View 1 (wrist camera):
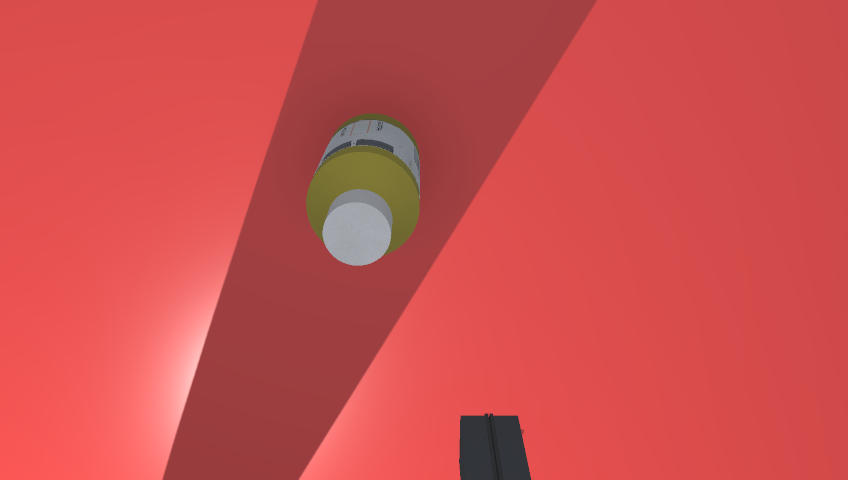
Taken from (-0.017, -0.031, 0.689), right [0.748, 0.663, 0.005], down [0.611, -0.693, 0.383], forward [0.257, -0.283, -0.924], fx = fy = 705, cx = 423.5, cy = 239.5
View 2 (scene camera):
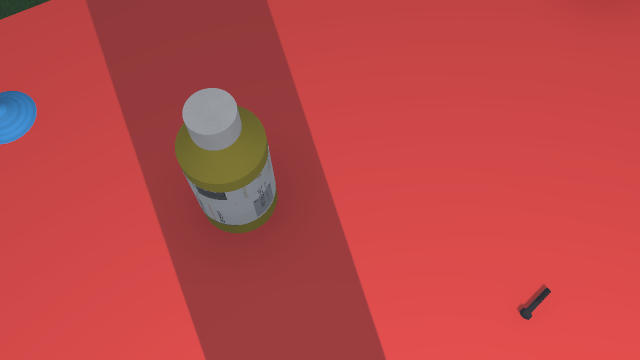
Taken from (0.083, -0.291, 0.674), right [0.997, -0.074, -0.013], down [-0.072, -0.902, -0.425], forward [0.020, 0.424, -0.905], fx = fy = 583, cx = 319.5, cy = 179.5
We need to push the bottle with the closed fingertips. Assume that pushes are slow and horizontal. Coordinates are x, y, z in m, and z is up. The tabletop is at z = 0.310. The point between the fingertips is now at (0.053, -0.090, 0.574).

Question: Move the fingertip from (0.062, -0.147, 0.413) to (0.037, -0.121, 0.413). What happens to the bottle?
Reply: It starts to tip over.
